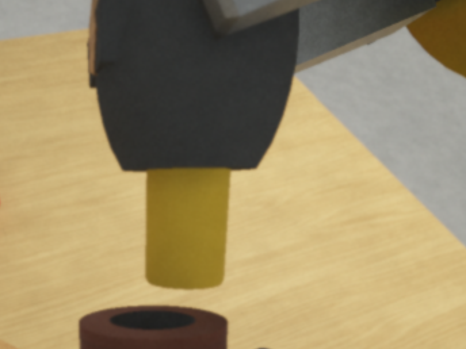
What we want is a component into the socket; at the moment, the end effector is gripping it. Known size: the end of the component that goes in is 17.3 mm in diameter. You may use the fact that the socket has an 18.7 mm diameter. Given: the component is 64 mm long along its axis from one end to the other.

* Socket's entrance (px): [152, 319]
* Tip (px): [183, 281]
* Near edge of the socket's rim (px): [150, 330]
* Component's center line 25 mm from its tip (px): [188, 162]
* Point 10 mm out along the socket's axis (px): [151, 273]
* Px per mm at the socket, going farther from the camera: 1.1
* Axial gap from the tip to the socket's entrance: 7.6 mm
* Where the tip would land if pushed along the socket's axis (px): [183, 314]
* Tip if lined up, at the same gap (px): [152, 284]
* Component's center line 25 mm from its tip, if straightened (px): [185, 163]

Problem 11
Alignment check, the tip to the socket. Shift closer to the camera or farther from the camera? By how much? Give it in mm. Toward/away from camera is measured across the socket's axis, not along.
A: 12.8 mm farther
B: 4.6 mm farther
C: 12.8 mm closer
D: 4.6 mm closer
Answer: D

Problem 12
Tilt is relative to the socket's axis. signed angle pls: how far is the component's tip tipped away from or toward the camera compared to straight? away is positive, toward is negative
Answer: +4°

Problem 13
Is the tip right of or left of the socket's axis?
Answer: Right

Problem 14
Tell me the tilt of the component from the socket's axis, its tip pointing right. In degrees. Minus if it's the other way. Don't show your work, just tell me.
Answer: -1
